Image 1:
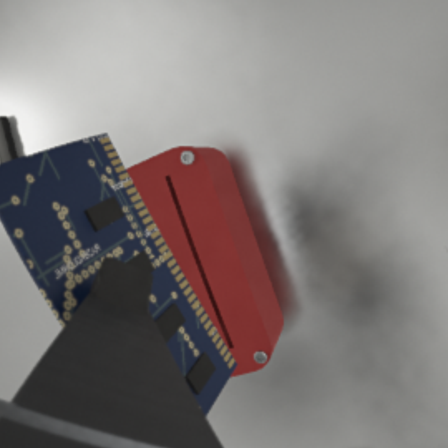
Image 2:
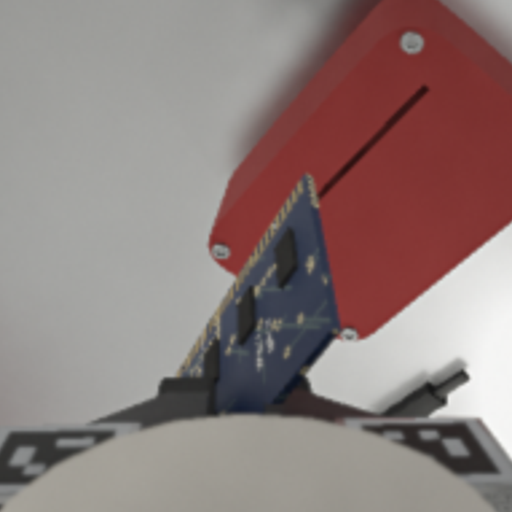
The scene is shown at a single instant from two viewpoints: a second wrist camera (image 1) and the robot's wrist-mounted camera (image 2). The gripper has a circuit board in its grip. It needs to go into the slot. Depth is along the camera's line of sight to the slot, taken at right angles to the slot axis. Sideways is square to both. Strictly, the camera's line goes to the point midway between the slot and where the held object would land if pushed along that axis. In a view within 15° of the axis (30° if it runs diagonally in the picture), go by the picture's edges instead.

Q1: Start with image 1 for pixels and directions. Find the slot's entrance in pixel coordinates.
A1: (199, 264)
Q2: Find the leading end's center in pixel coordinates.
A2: (169, 253)
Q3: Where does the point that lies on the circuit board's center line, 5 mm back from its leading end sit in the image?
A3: (159, 261)
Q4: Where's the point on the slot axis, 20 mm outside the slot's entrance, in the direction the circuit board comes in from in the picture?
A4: (178, 278)
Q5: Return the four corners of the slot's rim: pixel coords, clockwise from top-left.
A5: (165, 179), (170, 177), (233, 345), (228, 346)
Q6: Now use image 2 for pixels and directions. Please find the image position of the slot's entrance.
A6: (334, 180)
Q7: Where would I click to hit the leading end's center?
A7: (222, 306)
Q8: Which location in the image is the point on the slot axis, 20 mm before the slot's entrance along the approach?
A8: (327, 226)
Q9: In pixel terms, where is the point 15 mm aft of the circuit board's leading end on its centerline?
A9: (222, 360)
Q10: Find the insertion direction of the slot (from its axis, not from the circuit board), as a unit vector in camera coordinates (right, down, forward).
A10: [0.18, -0.77, 0.60]
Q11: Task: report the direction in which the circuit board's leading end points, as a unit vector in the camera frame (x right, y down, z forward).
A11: [-0.01, -0.78, 0.62]
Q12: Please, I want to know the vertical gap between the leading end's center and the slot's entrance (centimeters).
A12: 5.00
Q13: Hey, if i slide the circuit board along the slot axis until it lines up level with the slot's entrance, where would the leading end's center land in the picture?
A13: (260, 175)
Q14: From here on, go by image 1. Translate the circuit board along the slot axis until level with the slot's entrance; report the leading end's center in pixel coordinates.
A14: (225, 223)
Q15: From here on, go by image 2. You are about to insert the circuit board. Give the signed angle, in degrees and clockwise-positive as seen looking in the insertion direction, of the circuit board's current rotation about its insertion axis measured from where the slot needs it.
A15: -7°
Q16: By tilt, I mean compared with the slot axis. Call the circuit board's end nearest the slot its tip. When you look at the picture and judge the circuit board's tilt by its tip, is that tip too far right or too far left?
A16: The tip is too far left.
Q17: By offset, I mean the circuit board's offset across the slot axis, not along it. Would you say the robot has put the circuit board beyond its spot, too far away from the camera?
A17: Yes
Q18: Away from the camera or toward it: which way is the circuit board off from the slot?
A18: away
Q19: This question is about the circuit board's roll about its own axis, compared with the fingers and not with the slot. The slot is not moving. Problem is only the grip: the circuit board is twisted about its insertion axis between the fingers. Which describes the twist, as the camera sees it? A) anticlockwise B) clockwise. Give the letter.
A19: B
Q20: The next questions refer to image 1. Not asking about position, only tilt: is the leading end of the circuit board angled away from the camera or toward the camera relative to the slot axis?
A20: toward
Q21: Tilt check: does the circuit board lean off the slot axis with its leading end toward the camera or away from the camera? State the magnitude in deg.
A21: 11° toward
